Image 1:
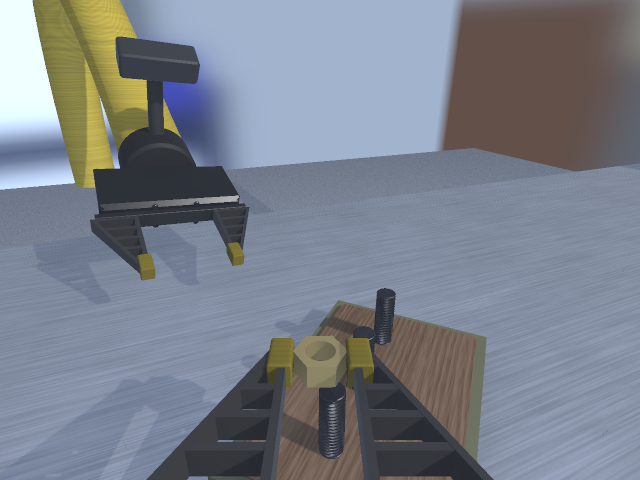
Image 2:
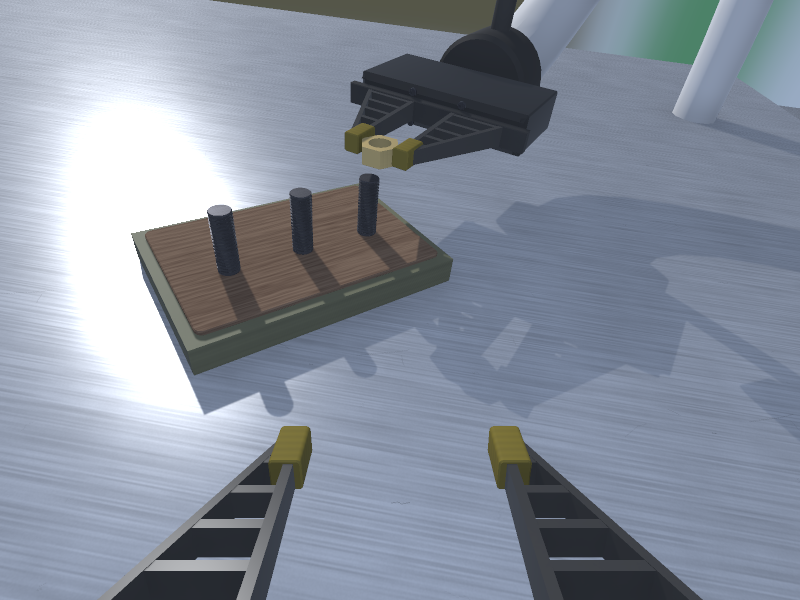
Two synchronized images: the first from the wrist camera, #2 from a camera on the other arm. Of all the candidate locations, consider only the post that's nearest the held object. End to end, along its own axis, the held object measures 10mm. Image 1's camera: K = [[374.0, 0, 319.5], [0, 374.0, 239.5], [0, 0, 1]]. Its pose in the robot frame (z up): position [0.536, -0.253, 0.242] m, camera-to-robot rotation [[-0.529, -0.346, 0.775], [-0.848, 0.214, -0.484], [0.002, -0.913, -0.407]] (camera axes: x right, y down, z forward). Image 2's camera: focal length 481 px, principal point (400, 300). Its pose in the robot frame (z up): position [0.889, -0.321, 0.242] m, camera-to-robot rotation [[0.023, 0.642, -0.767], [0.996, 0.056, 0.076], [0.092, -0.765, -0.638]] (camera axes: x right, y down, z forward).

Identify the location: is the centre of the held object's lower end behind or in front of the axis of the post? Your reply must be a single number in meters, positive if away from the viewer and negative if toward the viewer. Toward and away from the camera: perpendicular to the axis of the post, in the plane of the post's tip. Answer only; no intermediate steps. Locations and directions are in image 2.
-0.002
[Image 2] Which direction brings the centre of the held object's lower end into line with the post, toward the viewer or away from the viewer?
Away
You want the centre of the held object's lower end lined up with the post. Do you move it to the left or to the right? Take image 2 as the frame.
Left
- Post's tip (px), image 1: (332, 390)
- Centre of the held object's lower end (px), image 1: (319, 370)
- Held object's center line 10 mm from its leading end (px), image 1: (320, 350)
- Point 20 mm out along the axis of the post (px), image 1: (333, 353)
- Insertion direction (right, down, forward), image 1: [0.00, 0.91, 0.41]
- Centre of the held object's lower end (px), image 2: (379, 160)
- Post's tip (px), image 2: (369, 177)
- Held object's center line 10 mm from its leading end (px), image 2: (380, 143)
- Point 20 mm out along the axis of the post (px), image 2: (371, 143)
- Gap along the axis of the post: 0.011 m
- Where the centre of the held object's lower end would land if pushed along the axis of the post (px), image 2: (378, 180)
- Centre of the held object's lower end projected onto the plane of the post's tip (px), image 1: (319, 391)
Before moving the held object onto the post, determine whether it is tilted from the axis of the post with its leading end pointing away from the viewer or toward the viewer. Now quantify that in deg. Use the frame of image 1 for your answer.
2° toward
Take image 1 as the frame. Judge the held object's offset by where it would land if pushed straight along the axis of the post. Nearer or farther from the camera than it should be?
nearer
